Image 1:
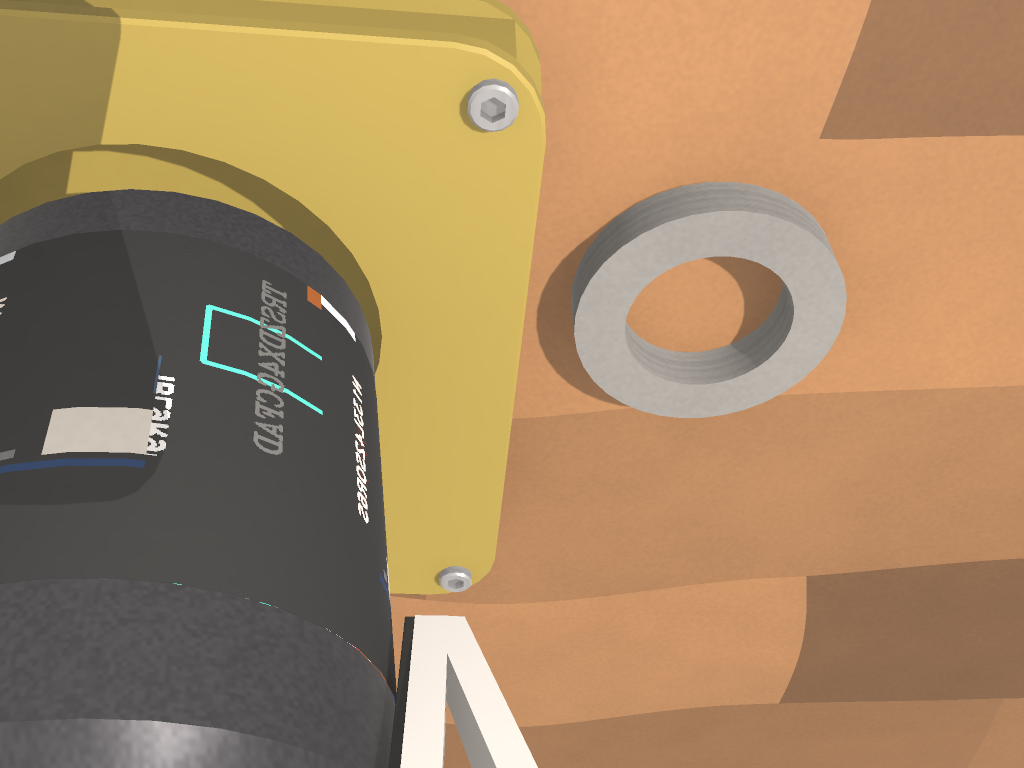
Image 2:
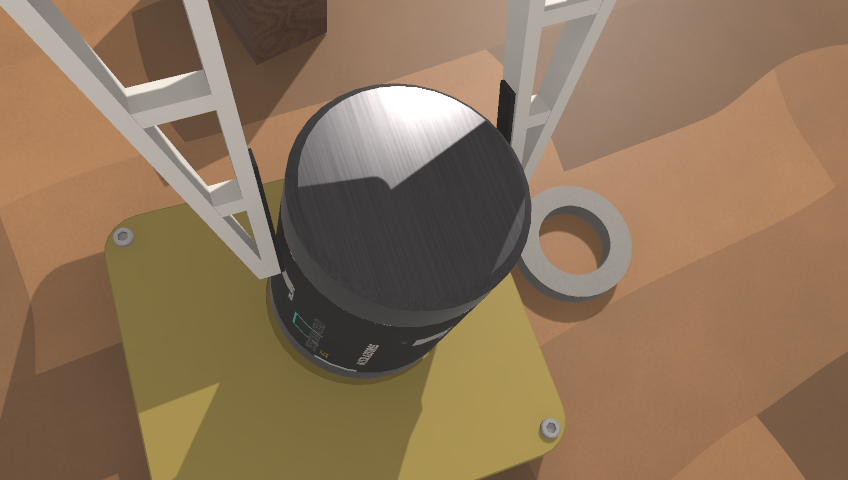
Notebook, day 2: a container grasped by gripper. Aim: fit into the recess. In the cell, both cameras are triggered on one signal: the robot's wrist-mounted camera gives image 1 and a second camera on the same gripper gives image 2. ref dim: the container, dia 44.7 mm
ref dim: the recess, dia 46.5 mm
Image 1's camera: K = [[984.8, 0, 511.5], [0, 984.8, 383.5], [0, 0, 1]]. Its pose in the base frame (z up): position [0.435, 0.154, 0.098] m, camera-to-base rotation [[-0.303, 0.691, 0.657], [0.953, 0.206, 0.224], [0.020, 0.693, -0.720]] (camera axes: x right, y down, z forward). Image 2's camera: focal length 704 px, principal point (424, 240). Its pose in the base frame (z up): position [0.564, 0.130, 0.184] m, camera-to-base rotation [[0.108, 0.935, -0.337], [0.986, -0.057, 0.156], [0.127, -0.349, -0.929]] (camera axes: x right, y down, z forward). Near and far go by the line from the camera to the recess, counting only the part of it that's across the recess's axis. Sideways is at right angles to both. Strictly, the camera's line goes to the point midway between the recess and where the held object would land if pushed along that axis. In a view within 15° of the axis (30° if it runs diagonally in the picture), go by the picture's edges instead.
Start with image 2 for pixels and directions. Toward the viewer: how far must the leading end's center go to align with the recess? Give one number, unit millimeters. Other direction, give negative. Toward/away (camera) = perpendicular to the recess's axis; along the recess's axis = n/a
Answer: -0.5
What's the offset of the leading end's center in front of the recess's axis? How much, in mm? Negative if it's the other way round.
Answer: 0.5
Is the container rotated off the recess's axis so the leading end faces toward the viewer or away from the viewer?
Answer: toward
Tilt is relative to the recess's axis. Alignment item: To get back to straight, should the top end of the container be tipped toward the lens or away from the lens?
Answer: The top end should be tipped 3° toward the lens.
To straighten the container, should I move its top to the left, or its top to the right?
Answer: Top to the left
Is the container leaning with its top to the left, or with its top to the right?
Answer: Top to the right
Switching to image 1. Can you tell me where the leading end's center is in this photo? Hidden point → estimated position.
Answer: (169, 351)
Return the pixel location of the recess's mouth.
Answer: (175, 326)
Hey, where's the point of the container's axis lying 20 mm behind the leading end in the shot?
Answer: (148, 490)
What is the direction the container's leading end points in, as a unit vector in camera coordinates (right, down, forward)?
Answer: [-0.14, -0.69, 0.71]
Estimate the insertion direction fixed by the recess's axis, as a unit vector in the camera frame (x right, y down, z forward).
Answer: [-0.02, -0.69, 0.72]
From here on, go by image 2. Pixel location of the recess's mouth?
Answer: (359, 292)
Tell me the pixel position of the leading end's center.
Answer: (361, 290)
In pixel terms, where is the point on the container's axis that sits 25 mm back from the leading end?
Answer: (380, 253)
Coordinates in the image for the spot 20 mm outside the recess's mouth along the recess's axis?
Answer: (363, 267)
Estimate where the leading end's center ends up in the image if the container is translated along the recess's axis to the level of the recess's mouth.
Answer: (360, 294)
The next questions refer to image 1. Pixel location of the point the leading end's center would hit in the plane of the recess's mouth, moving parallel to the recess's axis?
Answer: (176, 330)
